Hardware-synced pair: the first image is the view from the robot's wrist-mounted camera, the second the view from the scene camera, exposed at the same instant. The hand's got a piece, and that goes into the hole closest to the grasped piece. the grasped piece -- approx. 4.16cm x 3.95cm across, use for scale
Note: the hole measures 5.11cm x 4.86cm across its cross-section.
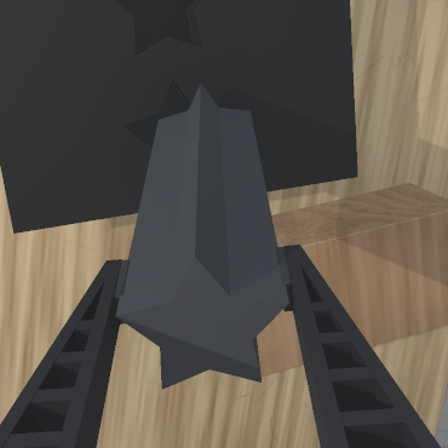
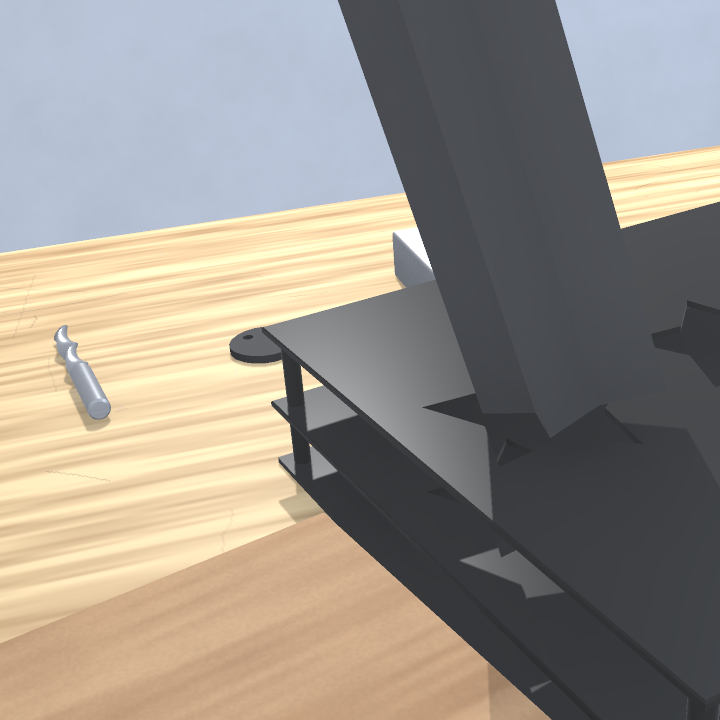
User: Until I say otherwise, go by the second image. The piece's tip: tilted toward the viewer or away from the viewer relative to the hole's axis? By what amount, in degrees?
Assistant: toward, 4°
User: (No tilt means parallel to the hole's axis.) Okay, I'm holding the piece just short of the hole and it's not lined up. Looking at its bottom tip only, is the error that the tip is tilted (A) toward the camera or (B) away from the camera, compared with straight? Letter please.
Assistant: A
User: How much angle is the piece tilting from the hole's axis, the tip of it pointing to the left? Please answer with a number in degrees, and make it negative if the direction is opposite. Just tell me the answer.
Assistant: -16
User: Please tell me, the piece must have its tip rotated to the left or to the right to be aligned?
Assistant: To the left.
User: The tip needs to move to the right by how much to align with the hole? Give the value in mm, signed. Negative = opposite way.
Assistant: -8.8
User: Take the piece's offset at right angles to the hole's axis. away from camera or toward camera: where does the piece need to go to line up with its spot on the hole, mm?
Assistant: away from camera, 6.8 mm
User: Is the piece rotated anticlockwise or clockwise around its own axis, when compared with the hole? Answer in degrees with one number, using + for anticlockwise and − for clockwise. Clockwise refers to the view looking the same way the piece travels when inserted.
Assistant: 1
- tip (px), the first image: (205, 129)
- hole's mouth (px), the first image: (180, 135)
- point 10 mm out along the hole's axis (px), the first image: (183, 139)
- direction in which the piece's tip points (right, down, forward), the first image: [0.01, -0.42, 0.91]
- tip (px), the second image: (578, 387)
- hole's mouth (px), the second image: (538, 407)
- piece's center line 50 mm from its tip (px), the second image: (510, 171)
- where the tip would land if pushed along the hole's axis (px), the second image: (578, 423)
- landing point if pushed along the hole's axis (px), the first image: (201, 126)
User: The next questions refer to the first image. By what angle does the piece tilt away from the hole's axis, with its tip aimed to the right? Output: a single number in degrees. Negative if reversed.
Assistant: 11
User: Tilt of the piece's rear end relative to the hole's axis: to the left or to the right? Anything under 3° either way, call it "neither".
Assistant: left
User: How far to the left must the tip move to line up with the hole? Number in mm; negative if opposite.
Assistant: 10.4
